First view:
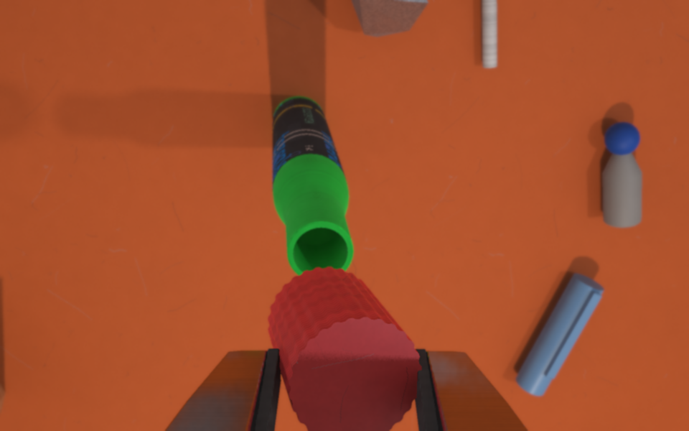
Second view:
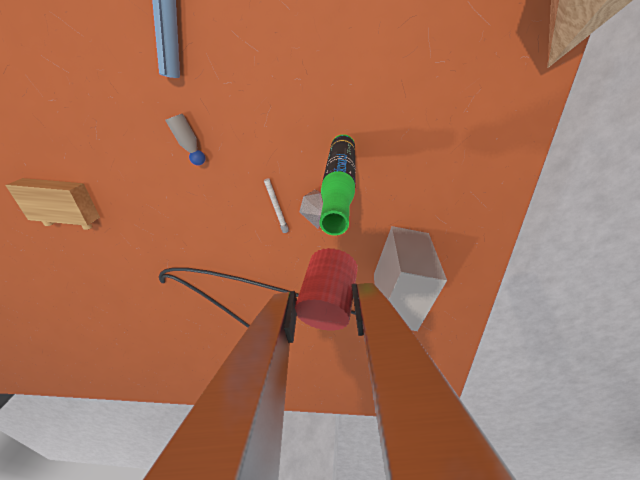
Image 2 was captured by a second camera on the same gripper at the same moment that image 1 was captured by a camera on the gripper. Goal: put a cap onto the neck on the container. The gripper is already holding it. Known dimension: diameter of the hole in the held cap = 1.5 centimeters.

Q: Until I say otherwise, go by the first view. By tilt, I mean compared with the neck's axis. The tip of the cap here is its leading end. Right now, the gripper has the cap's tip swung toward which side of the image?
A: Left
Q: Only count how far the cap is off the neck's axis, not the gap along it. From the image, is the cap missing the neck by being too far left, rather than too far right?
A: Yes
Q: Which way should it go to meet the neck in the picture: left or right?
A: Right
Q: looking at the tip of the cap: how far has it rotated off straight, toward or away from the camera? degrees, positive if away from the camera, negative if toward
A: +7°
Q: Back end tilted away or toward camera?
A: toward
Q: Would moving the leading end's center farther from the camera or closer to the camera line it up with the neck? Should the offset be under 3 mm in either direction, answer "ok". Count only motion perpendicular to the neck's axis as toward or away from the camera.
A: ok
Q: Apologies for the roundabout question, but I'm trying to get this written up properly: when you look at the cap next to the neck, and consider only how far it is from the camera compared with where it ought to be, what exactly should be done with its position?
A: Move it farther from the camera
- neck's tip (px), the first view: x=320, y=252
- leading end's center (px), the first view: x=323, y=320
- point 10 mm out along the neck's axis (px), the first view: x=323, y=273
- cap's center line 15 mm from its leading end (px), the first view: x=343, y=357
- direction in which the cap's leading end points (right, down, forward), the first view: [-0.24, -0.23, 0.95]
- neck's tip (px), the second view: x=334, y=223
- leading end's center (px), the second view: x=333, y=265
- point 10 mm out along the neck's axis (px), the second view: x=332, y=235
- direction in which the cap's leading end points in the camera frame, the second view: [0.21, -0.67, 0.72]
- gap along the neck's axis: 0.030 m
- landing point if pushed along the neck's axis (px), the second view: x=337, y=224
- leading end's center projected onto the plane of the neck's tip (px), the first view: x=313, y=249
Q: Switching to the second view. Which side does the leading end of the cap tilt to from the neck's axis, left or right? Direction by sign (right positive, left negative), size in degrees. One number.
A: +6
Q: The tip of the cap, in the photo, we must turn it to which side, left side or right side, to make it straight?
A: left
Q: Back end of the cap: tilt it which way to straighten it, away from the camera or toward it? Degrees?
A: Toward the camera, 9°
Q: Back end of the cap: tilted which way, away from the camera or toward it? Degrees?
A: Away from the camera, 9°
